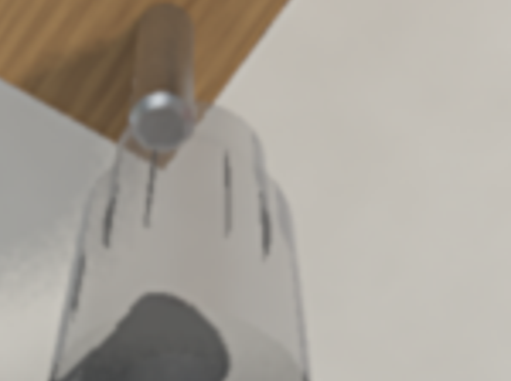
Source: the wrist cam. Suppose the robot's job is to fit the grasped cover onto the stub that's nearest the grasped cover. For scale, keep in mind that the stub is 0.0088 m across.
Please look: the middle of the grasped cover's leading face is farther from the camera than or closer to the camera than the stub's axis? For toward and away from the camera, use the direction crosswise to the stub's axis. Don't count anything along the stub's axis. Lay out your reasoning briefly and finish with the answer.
Leading end at [190, 165], stub at [162, 127]
Gap along the axis ≈ 11.4 mm
Pushed straight on, it lands at [189, 120]
Its miss has a component of 7.8 px closer to the camera
Scale that way ≈ 6.67 px/mm
Offset = 7.8 / 6.67 = 1.2 mm
Answer: closer
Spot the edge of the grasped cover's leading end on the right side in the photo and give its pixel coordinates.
[265, 168]
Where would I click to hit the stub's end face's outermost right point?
[185, 128]
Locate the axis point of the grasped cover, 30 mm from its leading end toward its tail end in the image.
[182, 332]
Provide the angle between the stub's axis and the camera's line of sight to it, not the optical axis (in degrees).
29°
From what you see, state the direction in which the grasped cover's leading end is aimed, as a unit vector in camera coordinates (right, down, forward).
[0.04, -0.37, 0.93]
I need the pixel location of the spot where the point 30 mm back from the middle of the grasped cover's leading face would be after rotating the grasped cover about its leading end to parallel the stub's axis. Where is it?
[191, 330]
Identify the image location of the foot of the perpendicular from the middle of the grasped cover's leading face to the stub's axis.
[160, 173]
